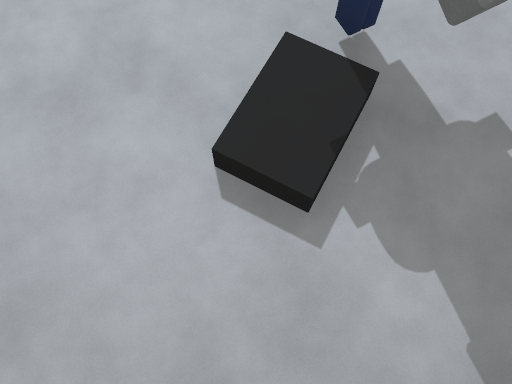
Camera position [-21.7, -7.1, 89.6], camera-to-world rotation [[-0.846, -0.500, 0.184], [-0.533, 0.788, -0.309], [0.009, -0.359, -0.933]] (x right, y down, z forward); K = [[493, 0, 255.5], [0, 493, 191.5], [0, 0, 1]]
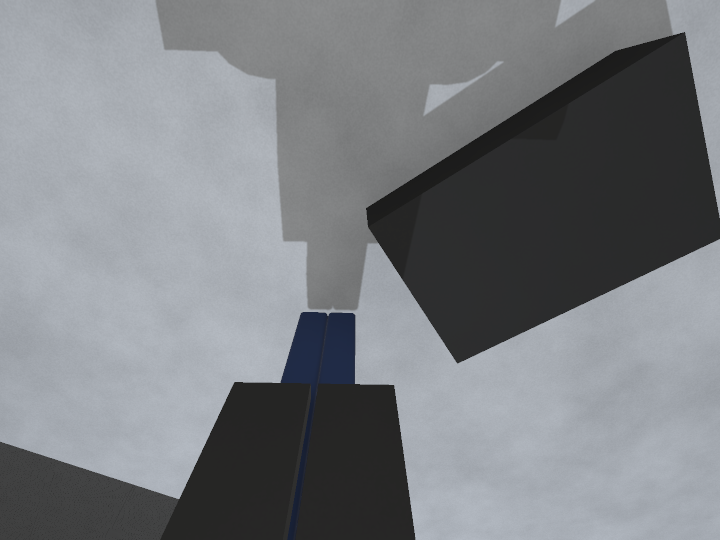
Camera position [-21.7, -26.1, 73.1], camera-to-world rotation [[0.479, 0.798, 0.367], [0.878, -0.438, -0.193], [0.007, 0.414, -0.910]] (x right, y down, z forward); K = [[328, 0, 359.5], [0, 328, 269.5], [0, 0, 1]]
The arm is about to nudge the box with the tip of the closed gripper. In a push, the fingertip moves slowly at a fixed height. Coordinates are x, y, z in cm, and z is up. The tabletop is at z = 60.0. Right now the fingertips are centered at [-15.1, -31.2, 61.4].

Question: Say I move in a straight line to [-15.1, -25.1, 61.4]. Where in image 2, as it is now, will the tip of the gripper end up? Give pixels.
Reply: [461, 268]

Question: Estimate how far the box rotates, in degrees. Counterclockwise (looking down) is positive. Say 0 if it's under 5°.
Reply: 0
